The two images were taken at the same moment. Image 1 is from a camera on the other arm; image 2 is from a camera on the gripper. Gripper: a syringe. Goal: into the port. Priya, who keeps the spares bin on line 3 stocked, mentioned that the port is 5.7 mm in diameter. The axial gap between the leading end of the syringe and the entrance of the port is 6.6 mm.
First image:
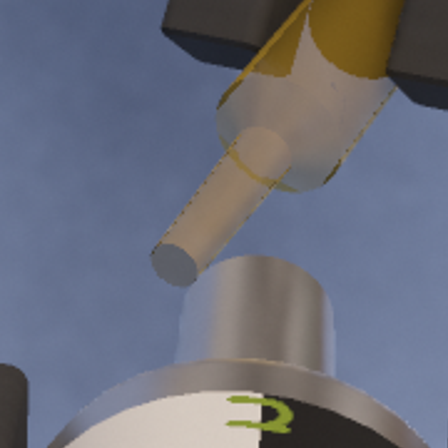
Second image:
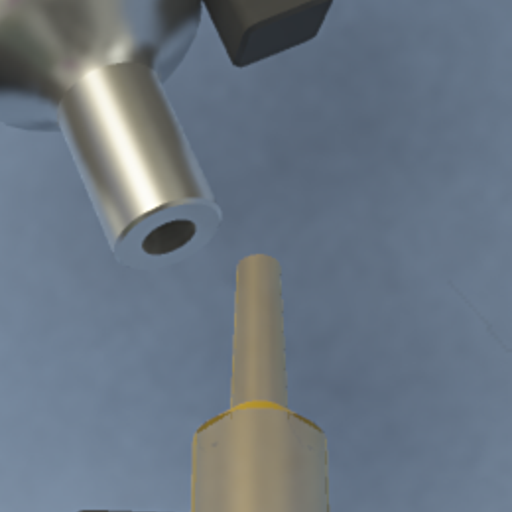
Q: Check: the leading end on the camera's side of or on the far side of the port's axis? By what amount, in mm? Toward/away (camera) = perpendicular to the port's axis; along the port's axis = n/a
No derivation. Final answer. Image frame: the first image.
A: 0.2 mm to the far side

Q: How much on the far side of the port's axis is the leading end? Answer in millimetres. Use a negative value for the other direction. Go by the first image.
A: 0.2

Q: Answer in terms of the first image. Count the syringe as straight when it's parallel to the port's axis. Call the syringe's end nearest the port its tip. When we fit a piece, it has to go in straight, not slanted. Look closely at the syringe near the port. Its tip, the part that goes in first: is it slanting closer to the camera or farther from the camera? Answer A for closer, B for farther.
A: B

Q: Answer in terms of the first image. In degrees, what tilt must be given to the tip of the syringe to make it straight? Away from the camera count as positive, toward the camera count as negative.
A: -9.9°
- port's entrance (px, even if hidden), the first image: (257,317)
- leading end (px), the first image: (174,265)
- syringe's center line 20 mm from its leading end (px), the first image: (276,136)
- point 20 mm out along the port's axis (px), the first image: (265,192)
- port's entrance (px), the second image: (169,237)
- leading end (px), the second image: (258,267)
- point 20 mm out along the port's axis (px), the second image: (244,407)
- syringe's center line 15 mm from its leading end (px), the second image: (259,396)
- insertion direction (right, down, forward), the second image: [-0.30, -0.83, 0.47]
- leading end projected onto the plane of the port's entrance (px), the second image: (233,214)
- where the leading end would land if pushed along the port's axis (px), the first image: (167,309)
